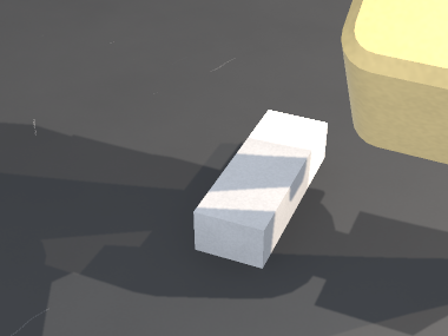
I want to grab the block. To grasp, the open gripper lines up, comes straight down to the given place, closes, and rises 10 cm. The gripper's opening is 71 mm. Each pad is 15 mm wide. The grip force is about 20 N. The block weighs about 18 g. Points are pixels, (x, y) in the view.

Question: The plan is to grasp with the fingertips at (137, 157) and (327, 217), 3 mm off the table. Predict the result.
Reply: It's held firmly, and lifts cleanly.
